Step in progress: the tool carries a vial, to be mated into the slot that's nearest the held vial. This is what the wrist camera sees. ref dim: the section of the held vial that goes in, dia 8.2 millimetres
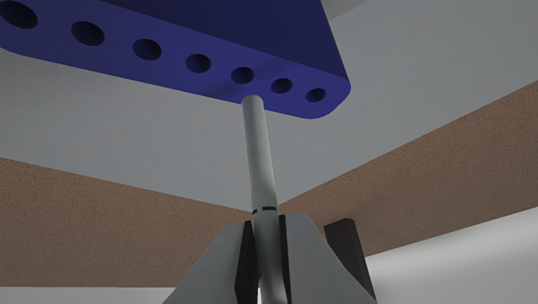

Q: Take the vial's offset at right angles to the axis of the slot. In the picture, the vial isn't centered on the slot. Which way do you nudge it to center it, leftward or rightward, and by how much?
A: Leftward, 2.2 mm

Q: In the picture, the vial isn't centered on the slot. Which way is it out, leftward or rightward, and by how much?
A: Rightward, 2.2 mm

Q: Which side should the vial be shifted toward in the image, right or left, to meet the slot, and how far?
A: Left, 2.2 mm

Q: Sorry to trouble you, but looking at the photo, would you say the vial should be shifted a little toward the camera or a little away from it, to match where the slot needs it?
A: toward

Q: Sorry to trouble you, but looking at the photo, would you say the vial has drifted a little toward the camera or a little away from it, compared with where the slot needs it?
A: away

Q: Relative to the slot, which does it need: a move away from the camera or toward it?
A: toward
